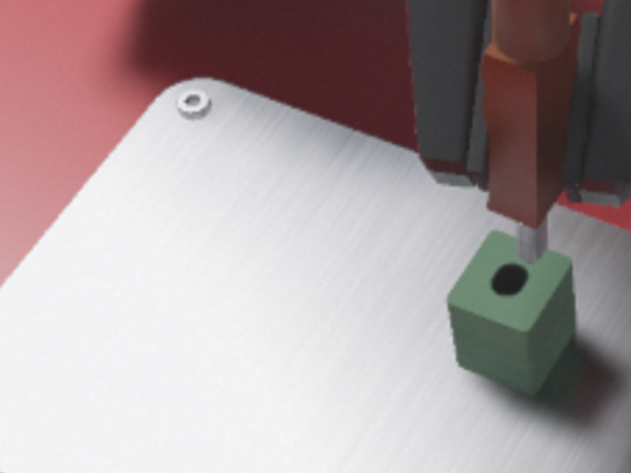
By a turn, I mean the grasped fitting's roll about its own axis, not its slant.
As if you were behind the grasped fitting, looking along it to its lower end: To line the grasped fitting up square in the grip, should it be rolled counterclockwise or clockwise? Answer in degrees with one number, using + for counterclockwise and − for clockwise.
19
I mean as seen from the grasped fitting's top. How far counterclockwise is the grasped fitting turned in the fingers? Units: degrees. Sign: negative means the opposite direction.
-19
